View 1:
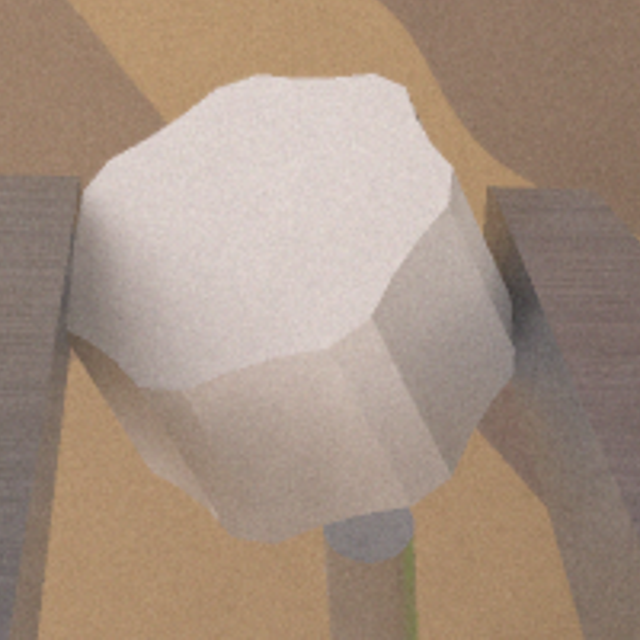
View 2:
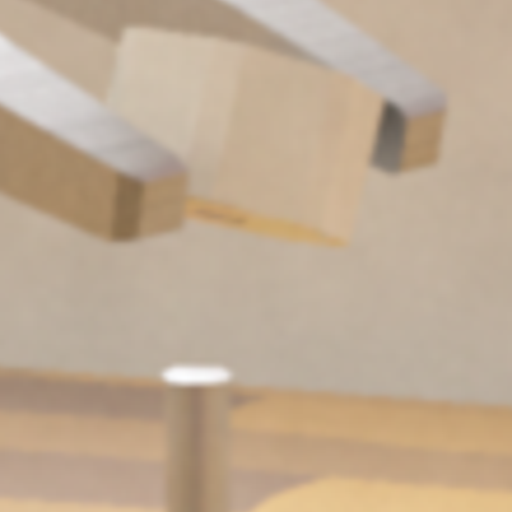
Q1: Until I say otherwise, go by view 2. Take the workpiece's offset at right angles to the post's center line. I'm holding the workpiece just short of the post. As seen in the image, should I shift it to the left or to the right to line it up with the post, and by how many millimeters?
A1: To the left, 1.6 mm
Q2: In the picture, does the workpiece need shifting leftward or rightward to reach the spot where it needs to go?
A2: It needs shifting leftward.
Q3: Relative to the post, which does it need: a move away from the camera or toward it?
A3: toward
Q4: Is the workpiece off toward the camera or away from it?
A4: away
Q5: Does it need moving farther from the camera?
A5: No.
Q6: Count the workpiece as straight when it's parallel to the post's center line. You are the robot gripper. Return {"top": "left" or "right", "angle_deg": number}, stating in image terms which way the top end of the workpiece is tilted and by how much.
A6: {"top": "right", "angle_deg": 13}
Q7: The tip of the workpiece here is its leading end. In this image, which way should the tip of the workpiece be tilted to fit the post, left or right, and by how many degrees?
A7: Right, 13 degrees
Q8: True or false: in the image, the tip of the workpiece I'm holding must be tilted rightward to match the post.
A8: True
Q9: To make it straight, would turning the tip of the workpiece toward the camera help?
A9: No
